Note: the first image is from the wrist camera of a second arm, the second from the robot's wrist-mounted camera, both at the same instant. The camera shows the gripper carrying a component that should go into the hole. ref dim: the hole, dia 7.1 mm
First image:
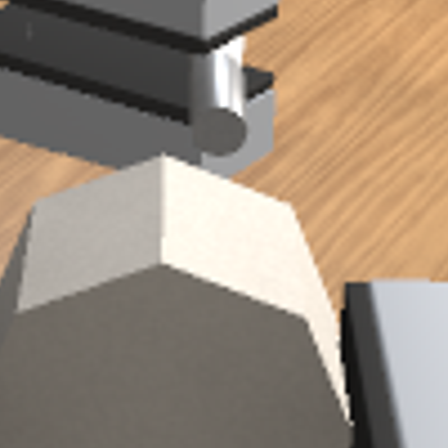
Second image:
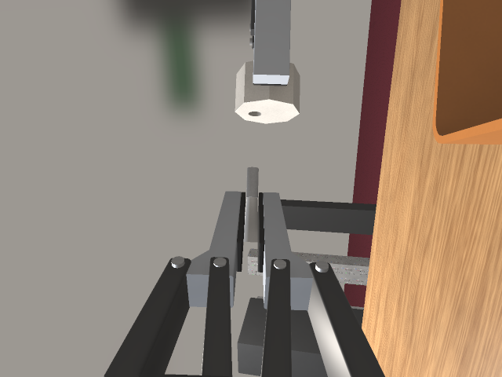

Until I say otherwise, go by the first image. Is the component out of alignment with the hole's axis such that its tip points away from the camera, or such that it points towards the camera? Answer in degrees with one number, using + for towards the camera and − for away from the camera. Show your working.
Tip at x=219, y=132
20 mm back along its center line: x=216, y=64
If it were straight, that would be at x=216, y=64
The difference has a component of 0.0 px away from the camera
At about 7.73 px/mm, that's 0.0 / 7.73 = 0.0 mm
Its rear end leans asin(0.0 / 20) = 0° that way
=> 0
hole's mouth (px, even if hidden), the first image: x=184, y=255
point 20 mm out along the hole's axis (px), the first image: x=184, y=167
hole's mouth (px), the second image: x=254, y=113
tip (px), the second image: x=252, y=168
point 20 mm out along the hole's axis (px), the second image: x=253, y=150
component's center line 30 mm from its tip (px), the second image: x=251, y=224
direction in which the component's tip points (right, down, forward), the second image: [0.03, -0.99, 0.13]
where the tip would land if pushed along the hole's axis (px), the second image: x=254, y=116
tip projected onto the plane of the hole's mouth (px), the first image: x=226, y=254
